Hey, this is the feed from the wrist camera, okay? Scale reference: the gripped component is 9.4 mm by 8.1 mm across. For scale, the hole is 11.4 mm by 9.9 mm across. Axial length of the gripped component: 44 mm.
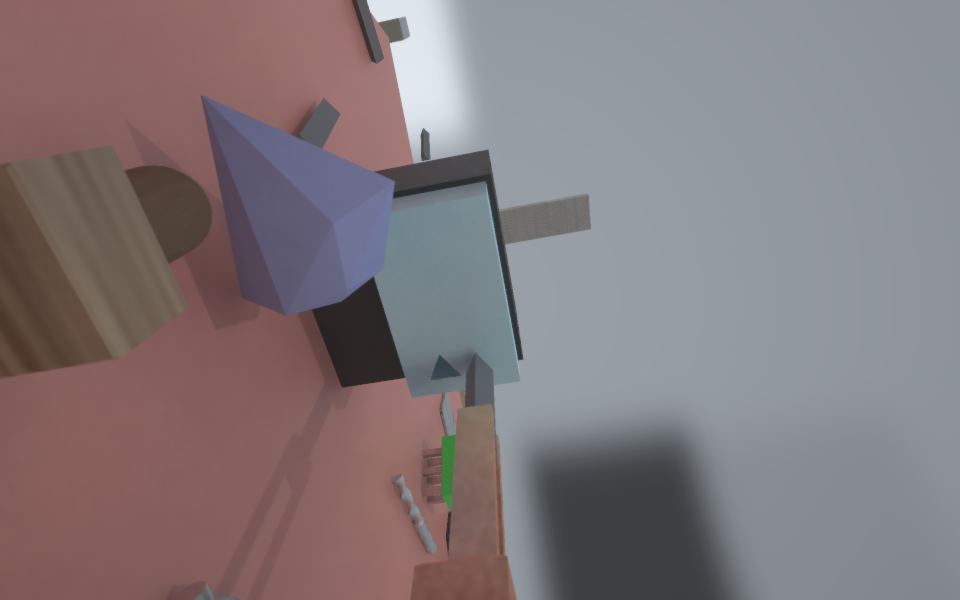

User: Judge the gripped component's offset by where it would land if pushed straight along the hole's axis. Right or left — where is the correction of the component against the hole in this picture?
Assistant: Left

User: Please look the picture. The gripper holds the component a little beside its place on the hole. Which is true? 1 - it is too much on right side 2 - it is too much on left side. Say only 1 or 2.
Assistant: 1

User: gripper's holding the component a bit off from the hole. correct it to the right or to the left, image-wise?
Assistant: to the left

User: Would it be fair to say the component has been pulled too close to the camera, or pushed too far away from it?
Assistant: pulled

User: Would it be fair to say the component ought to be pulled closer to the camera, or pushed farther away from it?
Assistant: pushed
